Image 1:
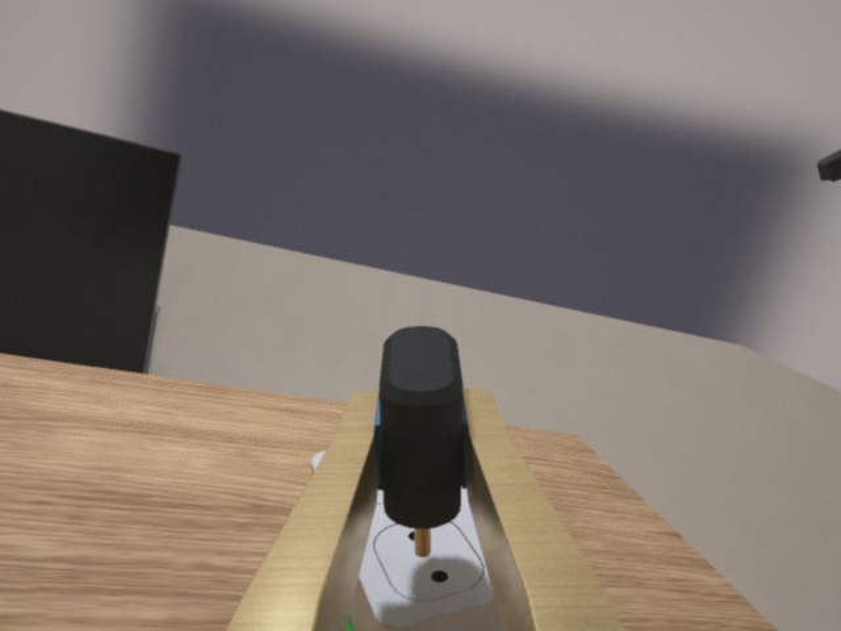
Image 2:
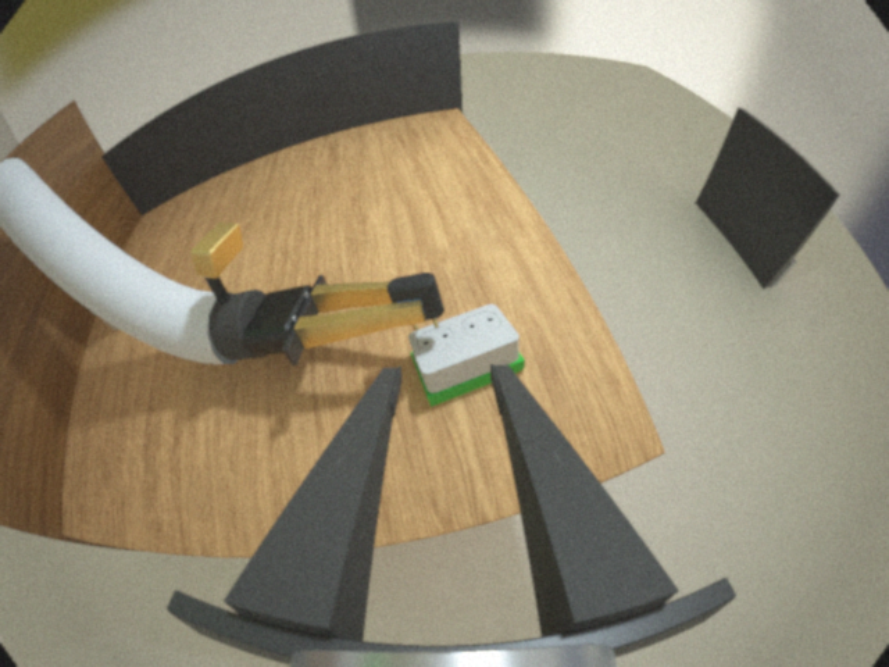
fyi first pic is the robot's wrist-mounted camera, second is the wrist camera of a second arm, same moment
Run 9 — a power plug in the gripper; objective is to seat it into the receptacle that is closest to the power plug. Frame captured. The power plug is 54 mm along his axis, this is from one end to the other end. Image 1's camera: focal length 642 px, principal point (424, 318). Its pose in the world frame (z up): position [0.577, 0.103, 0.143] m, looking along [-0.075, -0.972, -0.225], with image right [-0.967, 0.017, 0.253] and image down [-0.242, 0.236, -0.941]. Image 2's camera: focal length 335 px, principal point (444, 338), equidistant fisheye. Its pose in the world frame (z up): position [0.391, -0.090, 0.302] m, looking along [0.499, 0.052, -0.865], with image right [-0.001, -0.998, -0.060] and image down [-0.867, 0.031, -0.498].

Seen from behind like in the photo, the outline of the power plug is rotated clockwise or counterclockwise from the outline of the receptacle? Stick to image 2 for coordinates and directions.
clockwise
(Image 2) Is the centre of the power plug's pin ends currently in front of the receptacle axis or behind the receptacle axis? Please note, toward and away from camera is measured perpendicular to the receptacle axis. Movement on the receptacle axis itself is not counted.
Behind
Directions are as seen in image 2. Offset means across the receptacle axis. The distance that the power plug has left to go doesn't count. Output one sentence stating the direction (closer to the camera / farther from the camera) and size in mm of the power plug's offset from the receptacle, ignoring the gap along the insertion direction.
The power plug is 3 mm farther from the camera.
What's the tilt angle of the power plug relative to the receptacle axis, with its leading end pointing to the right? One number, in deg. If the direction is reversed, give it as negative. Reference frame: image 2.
3.3
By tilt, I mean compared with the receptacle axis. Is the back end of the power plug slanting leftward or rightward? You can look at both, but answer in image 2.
It slants leftward.
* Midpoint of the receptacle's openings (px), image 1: (427, 555)
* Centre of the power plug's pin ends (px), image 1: (422, 528)
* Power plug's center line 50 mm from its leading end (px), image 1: (420, 370)
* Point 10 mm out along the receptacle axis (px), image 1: (426, 527)
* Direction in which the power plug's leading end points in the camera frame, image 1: [0.01, 0.92, 0.39]
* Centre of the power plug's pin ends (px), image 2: (426, 328)
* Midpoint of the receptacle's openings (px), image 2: (435, 339)
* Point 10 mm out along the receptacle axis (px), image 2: (433, 331)
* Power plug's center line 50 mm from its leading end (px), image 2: (411, 284)
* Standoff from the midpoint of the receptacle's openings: 14 mm
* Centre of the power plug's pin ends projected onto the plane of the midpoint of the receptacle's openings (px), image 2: (429, 339)
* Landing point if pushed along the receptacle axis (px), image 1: (423, 568)
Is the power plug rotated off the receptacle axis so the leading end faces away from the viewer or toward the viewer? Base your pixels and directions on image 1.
Away
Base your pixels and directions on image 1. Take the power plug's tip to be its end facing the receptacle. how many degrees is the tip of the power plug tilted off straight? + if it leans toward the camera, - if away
-3.3°
